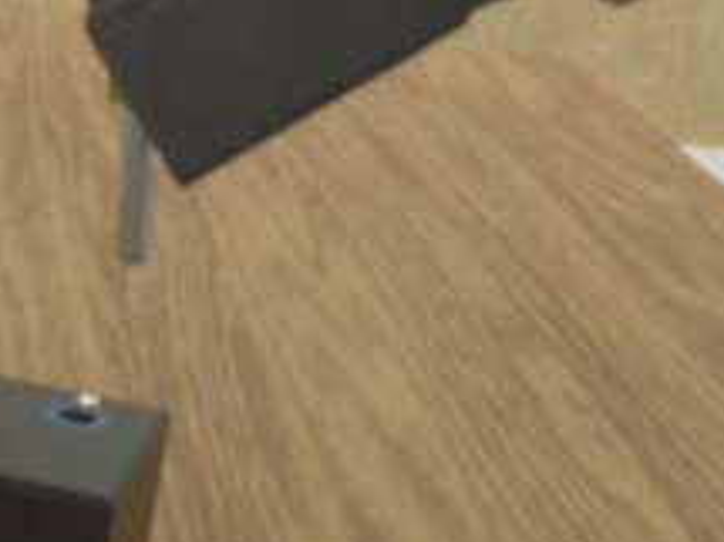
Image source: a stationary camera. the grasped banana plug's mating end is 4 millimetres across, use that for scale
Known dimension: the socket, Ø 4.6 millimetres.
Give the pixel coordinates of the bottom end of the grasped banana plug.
[134, 262]
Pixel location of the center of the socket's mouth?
[77, 416]
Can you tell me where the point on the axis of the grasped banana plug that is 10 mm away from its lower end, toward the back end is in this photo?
[138, 172]
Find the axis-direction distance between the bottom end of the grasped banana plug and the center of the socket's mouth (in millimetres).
19
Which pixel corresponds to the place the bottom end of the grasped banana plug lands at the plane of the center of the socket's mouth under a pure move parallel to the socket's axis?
[108, 423]
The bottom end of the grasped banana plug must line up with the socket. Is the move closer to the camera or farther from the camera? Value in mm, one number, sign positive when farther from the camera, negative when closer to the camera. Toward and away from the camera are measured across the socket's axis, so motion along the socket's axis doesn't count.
1
